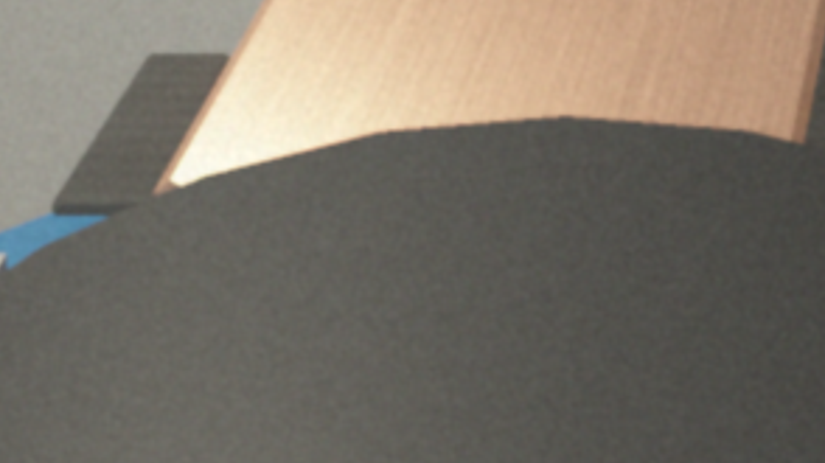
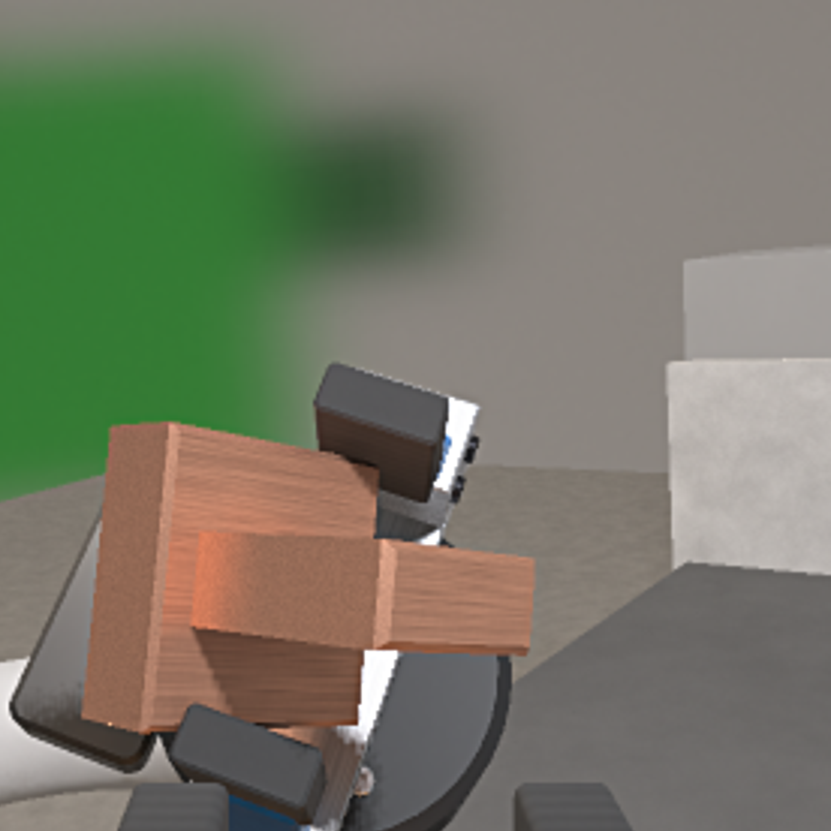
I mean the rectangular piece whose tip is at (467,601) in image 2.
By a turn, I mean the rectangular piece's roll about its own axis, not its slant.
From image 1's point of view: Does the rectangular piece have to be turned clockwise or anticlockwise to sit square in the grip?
anticlockwise

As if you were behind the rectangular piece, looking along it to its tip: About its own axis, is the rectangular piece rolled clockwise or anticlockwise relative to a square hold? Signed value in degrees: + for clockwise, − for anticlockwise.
+22

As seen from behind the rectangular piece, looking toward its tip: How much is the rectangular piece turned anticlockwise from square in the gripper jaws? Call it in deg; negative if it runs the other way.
-22

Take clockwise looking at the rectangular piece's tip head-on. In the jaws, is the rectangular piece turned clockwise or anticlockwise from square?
anticlockwise
